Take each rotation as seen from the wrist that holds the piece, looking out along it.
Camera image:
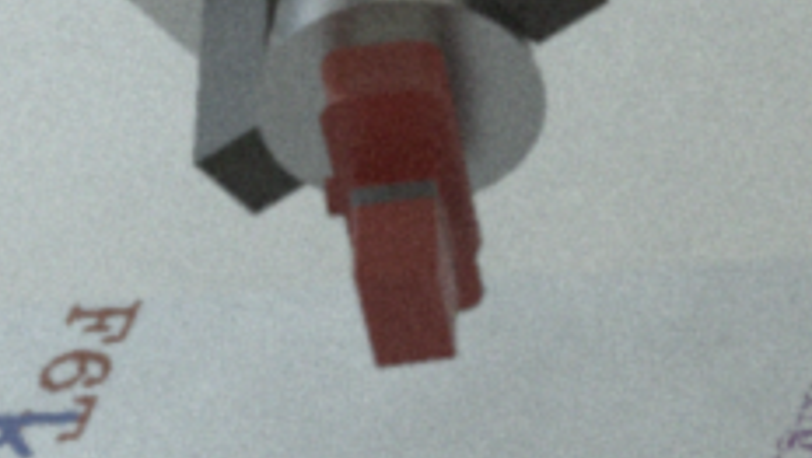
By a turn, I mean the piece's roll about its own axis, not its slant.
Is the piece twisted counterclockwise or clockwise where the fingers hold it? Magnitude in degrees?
counterclockwise, 30 degrees
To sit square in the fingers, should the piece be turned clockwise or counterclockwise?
clockwise
